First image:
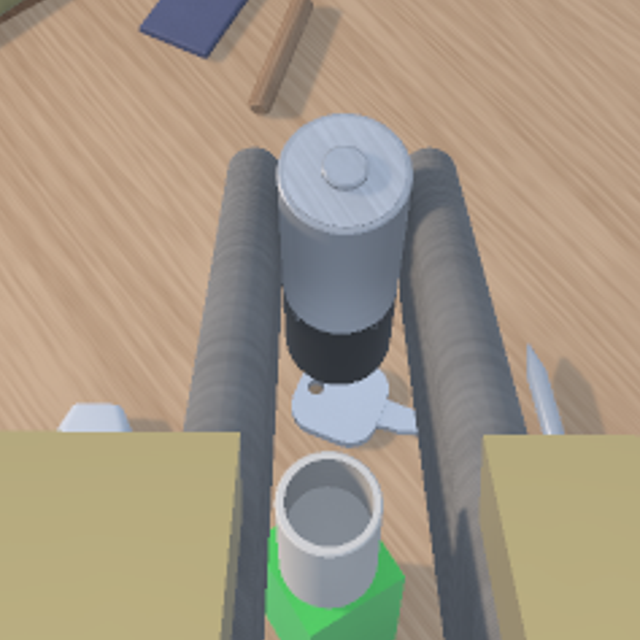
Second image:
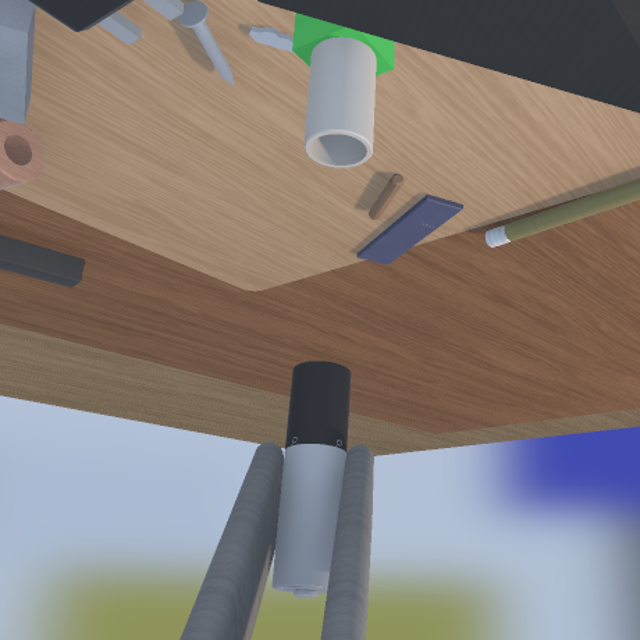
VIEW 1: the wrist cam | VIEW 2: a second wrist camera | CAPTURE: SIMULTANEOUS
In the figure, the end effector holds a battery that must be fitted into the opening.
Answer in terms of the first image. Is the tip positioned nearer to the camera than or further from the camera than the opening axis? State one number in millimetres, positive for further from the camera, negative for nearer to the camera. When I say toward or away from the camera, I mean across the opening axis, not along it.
1.0
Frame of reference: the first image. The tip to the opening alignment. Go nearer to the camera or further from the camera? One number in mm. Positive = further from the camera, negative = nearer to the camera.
-1.0
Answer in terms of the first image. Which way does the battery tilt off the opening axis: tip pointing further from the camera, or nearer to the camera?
Further
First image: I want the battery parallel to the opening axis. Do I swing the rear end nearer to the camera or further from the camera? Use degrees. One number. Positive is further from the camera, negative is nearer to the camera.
6
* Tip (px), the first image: (337, 335)
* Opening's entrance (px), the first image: (328, 502)
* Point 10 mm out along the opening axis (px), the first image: (329, 481)
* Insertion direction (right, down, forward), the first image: [0.02, 0.58, 0.82]
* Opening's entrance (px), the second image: (338, 150)
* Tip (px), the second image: (322, 371)
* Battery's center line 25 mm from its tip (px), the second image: (314, 473)
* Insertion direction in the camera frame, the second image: [0.03, -0.94, 0.35]
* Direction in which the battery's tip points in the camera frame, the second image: [0.03, -0.89, 0.45]
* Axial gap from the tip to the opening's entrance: 62.1 mm
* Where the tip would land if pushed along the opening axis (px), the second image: (335, 152)
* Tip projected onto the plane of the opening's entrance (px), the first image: (334, 496)
